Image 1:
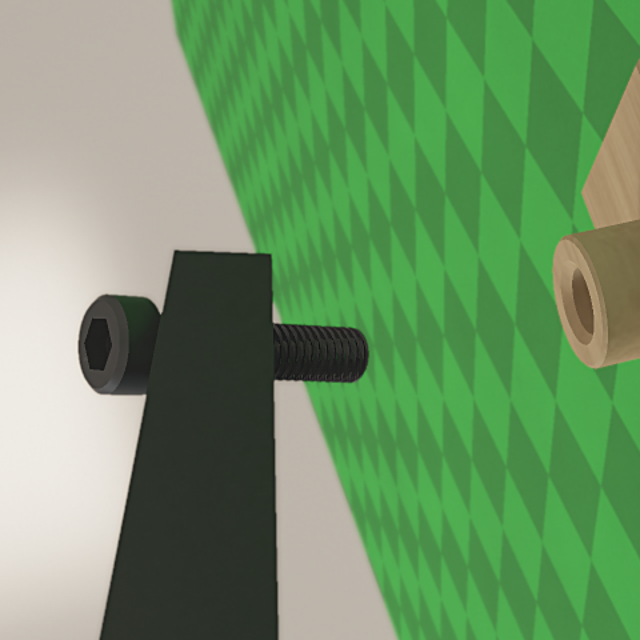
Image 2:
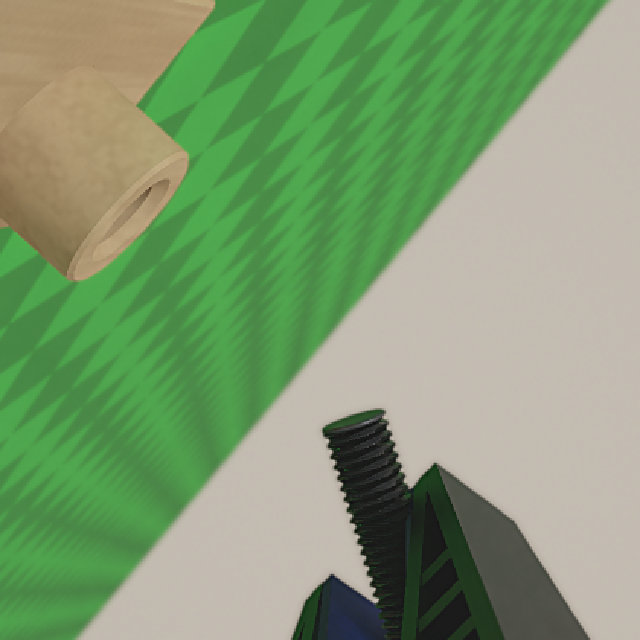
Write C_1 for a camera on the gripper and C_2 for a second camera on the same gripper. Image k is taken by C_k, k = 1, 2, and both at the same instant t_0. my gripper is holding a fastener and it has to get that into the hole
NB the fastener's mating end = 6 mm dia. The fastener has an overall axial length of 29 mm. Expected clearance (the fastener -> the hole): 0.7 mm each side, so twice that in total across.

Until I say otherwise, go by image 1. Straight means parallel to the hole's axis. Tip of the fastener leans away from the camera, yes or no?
Yes
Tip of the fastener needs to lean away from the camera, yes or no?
No
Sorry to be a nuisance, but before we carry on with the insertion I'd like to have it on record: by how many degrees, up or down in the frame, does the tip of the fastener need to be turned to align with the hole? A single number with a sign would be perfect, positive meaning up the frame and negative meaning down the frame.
+12°
